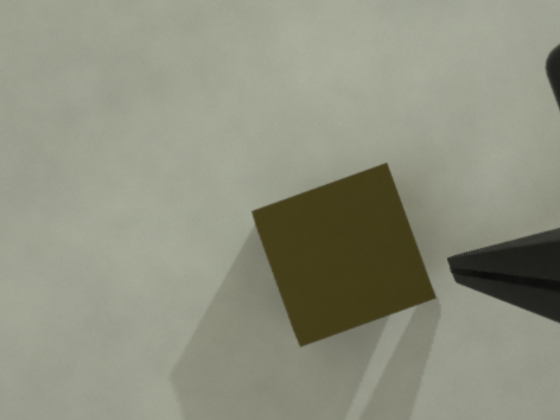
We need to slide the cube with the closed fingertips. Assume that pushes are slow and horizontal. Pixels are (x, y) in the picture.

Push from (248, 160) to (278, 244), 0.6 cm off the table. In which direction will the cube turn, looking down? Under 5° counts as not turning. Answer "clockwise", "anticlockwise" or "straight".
anticlockwise
